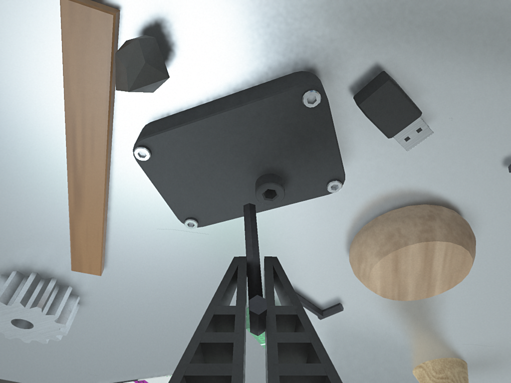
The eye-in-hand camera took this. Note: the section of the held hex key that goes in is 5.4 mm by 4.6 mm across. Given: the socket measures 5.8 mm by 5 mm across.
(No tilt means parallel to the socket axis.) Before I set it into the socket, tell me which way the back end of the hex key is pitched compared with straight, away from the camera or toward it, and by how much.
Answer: Away from the camera by 10°
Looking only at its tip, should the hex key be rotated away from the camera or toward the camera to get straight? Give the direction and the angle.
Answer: Away from the camera, 10°
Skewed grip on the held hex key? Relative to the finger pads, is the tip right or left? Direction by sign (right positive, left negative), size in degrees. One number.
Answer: -4
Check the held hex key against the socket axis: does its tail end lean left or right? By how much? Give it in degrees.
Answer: Right, 4°
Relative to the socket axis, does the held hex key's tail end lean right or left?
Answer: Right
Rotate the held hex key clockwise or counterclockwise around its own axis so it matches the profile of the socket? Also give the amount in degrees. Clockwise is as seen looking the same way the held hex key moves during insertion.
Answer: Counterclockwise, 20°
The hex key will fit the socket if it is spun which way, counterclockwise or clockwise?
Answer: counterclockwise
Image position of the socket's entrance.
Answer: (270, 195)
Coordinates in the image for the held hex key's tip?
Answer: (249, 206)
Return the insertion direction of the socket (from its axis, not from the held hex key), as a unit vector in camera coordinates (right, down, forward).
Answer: [0.00, -0.65, 0.76]
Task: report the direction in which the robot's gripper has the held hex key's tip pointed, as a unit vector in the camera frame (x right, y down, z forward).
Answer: [-0.07, -0.77, 0.64]
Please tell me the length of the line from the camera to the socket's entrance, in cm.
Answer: 13.6 cm
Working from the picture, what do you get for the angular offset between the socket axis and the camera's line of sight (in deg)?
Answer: 41°
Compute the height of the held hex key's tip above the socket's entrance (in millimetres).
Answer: 8 mm
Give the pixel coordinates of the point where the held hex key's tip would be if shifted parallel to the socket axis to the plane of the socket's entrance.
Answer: (249, 193)
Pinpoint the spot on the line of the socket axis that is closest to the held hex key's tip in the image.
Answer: (271, 208)
